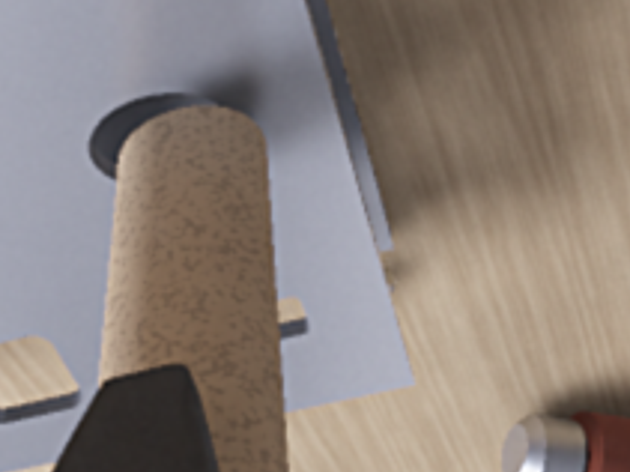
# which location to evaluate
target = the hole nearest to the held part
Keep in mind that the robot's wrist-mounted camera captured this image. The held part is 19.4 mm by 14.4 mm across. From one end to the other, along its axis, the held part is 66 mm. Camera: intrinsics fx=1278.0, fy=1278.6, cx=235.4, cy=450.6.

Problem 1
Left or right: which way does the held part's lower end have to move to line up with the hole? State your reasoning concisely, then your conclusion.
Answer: Leading end at [192, 156], hole at [160, 141]
Gap along the axis ≈ 4.8 mm
Pushed straight in, it lands at [192, 133]
Its miss has a component of 31.6 px right
Scale that way ≈ 7.64 px/mm
Offset = 31.6 / 7.64 = 4.1 mm
=> left
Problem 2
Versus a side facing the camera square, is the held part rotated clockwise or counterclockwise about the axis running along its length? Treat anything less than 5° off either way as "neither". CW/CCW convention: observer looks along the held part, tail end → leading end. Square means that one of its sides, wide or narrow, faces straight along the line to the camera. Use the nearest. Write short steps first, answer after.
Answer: Across its leading end, its midline runs from [125, 174] to [261, 138]
Square to the camera, that would run from [121, 155] to [263, 158]
So it's rolled about 18° counterclockwise
=> counterclockwise
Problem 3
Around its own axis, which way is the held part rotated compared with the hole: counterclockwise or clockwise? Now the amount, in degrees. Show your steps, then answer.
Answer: Across its leading end, its midline runs from [125, 174] to [261, 138]
Matched to the hole, that would run from [126, 175] to [260, 137]
So it's rolled about 1° clockwise
=> clockwise, 1°
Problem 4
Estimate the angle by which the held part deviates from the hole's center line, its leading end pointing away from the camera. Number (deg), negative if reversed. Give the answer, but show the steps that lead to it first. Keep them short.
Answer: Leading end at [192, 156]
30 mm back along its center line: [190, 298]
If it were straight, that would be at [195, 324]
The difference has a component of 24.6 px towards the camera
At about 6.33 px/mm, that's 24.6 / 6.33 = 3.9 mm
Its tail end leans asin(3.9 / 30) = 7° that way, so its leading end points away from the camera
=> 7
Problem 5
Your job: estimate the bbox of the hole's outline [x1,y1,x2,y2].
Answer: [88, 92, 233, 187]
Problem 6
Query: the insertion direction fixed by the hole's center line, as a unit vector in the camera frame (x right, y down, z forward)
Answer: [-0.03, -0.78, 0.63]
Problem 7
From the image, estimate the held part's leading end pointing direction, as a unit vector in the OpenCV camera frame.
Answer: [-0.02, -0.69, 0.72]
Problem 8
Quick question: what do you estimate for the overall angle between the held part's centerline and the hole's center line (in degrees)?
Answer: 7°
